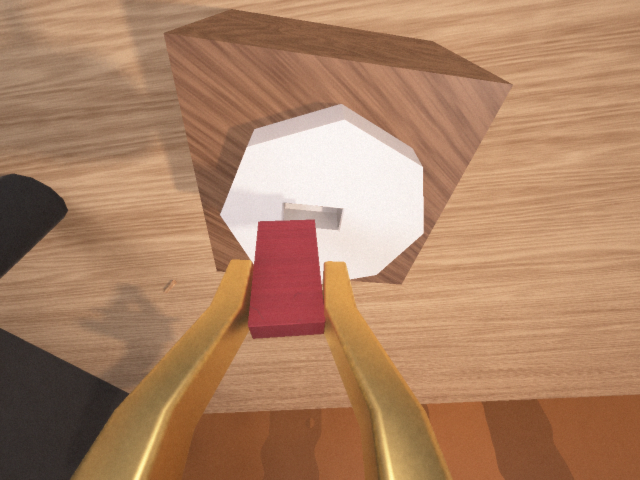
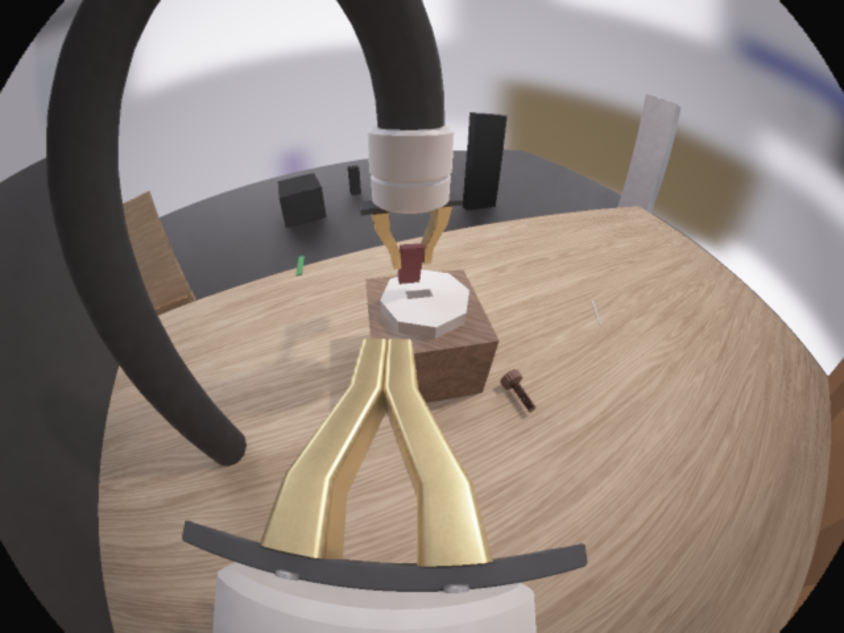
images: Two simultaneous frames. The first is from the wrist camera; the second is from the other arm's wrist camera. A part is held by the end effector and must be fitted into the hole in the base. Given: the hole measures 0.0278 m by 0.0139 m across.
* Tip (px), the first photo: (287, 227)
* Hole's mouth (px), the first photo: (312, 218)
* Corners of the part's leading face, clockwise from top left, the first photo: (258, 220), (314, 218), (314, 234), (261, 236)
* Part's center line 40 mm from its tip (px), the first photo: (287, 315)
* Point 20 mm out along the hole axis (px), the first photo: (311, 247)
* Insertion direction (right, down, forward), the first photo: [-0.01, -0.70, 0.72]
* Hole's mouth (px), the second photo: (419, 293)
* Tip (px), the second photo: (408, 281)
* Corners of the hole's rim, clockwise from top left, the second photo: (405, 291), (430, 288), (432, 296), (407, 299)
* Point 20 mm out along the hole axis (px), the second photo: (419, 279)
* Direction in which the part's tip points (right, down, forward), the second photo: [-0.11, 0.69, 0.71]
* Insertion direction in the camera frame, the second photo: [-0.02, 0.72, 0.69]
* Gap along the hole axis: 14.8 mm
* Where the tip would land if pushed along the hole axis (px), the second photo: (408, 291)
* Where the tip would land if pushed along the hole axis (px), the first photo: (289, 206)
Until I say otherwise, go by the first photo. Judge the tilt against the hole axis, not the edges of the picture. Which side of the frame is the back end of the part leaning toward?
Right
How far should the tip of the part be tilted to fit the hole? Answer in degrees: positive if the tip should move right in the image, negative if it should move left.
+5°
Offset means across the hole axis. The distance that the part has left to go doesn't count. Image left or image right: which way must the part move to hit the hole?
Image right
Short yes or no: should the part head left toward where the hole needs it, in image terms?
No
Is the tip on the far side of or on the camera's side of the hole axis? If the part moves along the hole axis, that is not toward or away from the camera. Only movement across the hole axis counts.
Camera's side
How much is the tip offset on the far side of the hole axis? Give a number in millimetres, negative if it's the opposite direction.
-5.8
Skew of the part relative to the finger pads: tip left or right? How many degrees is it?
Left, 5°
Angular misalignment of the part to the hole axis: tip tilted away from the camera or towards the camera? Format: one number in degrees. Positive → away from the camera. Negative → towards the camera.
-3
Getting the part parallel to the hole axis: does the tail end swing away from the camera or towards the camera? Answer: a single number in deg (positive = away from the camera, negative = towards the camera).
-3
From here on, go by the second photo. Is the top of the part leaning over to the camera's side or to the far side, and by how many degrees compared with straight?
To the camera's side, 2 degrees.
